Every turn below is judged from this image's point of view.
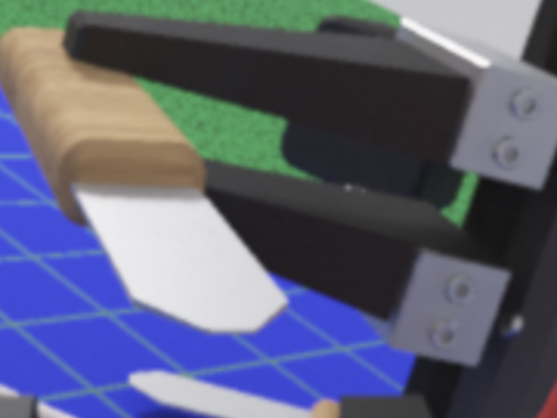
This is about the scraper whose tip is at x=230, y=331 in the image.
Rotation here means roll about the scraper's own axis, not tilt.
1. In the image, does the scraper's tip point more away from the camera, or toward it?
toward

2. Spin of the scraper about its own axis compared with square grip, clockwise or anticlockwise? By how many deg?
anticlockwise, 10°
